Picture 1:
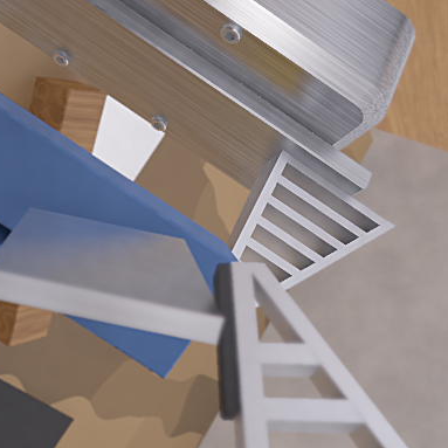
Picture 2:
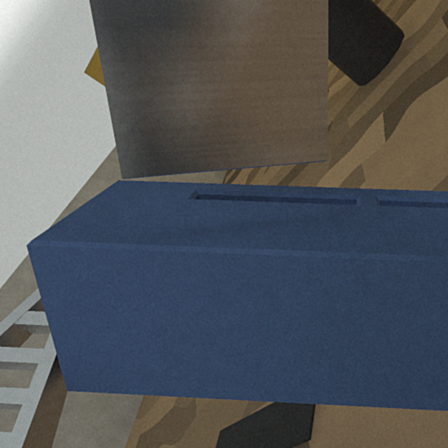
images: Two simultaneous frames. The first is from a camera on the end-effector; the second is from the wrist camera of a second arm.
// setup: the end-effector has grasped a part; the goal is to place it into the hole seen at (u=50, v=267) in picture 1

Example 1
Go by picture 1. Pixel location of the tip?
[105, 231]

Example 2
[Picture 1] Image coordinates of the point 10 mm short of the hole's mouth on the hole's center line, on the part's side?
[45, 280]

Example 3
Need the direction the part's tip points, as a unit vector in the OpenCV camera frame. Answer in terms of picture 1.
[0.02, -0.17, 0.98]

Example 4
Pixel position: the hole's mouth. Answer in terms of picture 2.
[275, 197]

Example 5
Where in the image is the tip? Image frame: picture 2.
[229, 166]

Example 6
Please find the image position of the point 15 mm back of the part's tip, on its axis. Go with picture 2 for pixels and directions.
[220, 58]

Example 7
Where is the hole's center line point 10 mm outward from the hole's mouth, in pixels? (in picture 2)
[273, 142]

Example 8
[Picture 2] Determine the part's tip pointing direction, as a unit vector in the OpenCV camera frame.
[0.00, 0.91, 0.41]

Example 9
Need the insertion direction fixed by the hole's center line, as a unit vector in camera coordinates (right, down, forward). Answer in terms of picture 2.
[-0.02, 0.91, 0.42]

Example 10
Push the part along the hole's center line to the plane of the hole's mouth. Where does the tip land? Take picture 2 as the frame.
[234, 227]

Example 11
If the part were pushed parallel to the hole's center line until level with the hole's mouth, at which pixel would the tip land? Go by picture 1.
[106, 223]

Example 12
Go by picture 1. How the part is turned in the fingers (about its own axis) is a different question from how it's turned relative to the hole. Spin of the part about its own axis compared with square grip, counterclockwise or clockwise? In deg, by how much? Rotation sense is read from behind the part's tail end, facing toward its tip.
11 degrees clockwise

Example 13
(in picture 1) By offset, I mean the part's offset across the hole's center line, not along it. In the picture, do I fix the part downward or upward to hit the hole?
Fix it downward in the picture.

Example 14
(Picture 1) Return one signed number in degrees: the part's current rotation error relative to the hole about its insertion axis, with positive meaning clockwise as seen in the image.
-22

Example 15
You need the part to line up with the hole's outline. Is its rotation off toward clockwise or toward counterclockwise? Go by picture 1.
It's off toward counterclockwise.

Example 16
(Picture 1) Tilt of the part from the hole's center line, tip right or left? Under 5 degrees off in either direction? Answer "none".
none

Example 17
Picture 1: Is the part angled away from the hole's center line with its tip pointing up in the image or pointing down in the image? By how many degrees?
1 degree up

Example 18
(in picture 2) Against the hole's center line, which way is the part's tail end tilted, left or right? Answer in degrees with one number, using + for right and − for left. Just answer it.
-1
